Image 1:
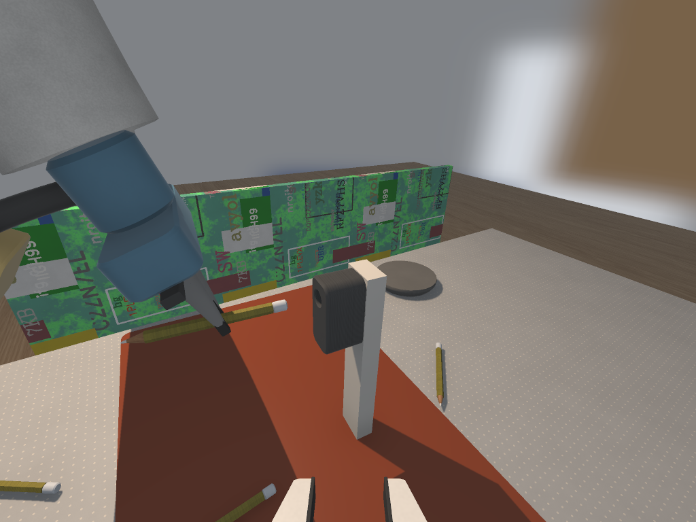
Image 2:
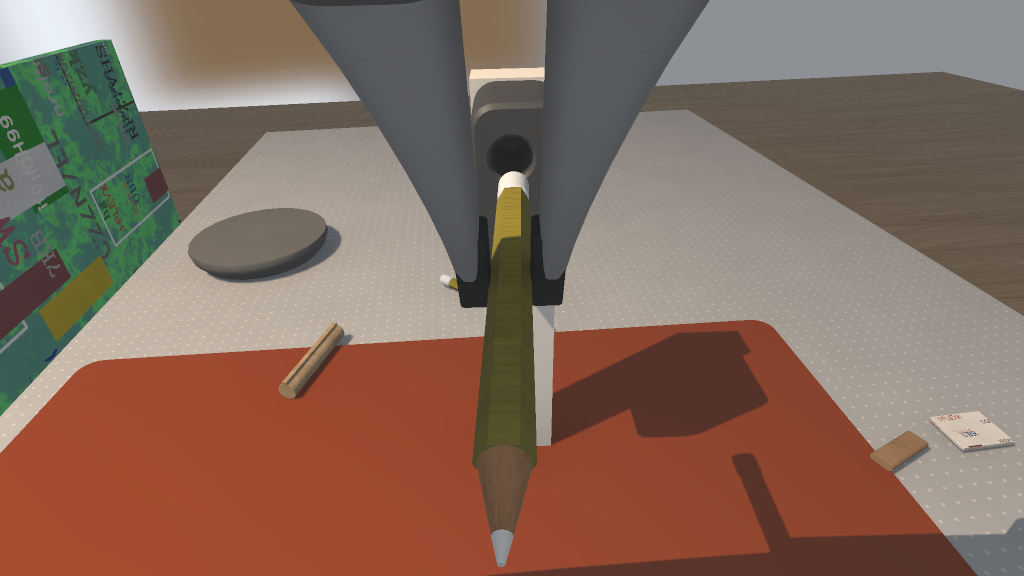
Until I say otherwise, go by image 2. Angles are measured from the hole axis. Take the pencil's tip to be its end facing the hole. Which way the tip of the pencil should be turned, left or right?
It should be turned to the left.
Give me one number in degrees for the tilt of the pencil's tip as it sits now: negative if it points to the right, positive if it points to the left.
-2°
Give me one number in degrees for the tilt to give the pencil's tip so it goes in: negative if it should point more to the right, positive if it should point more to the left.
+2°
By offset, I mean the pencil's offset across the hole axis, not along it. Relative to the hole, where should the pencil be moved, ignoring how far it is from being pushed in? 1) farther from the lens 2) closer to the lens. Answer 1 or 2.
1
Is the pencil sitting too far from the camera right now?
No
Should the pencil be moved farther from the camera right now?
Yes
